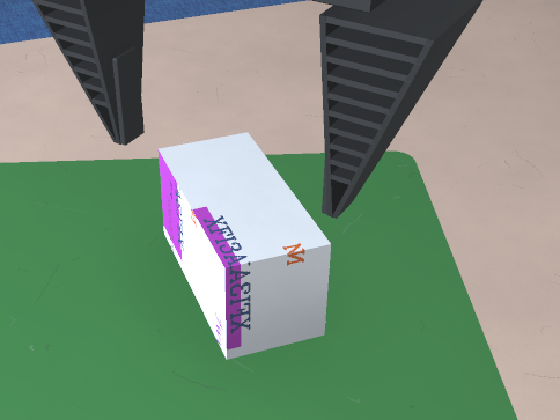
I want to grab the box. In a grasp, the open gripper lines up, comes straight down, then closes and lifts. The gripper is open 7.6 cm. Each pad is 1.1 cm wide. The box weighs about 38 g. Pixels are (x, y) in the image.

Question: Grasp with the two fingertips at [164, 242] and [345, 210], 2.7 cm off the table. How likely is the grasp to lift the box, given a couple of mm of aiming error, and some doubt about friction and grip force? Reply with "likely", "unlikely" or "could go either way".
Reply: likely
